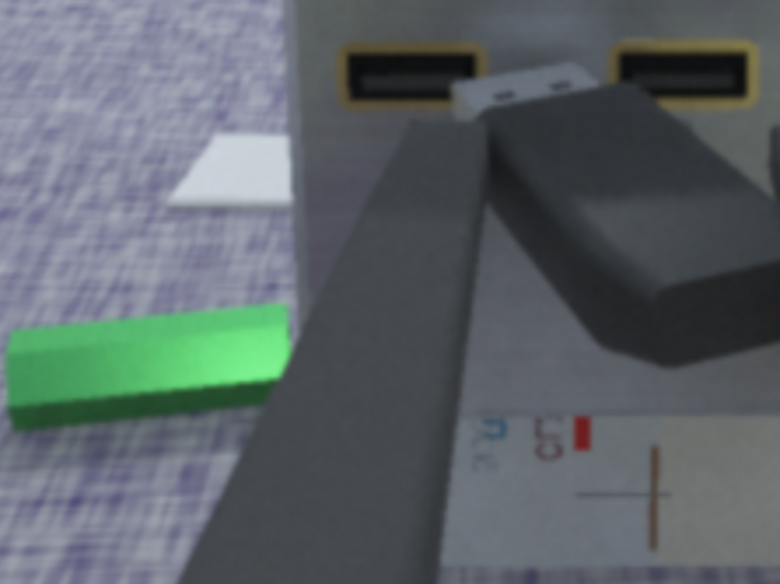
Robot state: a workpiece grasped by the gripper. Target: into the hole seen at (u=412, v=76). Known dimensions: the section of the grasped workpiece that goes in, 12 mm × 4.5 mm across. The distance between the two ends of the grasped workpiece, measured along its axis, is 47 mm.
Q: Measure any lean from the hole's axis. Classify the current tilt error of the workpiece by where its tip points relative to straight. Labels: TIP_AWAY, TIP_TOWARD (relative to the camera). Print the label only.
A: TIP_AWAY
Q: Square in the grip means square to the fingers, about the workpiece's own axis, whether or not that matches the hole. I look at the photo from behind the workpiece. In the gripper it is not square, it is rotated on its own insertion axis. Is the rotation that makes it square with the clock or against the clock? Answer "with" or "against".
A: with
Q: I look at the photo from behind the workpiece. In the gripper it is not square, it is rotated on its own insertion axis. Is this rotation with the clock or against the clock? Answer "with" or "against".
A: against
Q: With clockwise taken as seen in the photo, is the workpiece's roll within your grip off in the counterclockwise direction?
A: Yes
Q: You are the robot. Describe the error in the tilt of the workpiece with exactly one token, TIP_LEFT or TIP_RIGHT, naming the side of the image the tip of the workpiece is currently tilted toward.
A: TIP_LEFT
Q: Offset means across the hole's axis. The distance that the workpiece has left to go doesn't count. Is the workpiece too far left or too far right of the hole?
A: right
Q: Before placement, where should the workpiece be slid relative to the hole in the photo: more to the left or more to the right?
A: It should be slid more to the left.
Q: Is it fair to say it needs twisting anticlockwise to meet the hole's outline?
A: No
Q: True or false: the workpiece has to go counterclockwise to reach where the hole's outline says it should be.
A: False.
